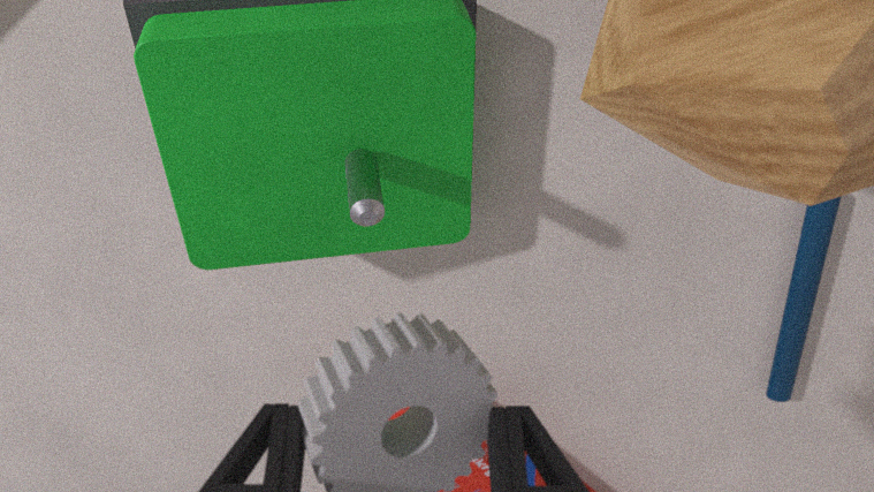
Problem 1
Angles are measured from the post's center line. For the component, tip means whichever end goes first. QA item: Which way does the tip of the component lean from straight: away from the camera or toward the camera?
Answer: The tip leans 16.4° away from the camera.
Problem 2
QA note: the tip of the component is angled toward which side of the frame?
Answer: Left
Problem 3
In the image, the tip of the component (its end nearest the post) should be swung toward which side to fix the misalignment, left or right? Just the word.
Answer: right
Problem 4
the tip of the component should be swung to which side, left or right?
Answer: right
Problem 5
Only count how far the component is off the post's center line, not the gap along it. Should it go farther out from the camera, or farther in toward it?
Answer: Farther in toward the camera, 2 mm.
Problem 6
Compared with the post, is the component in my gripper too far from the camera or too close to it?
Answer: It's too far from the camera.
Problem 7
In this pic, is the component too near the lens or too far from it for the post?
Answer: Too far
